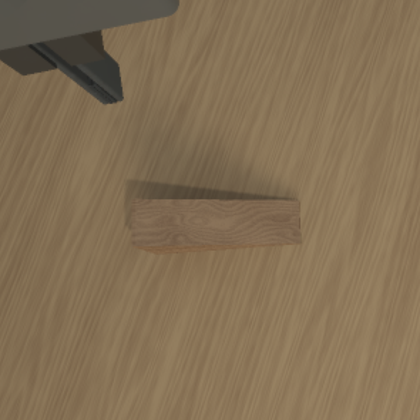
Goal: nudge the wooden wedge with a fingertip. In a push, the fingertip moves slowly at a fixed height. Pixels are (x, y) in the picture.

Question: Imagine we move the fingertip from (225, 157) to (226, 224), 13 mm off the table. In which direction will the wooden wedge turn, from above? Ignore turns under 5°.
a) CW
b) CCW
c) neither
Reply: a
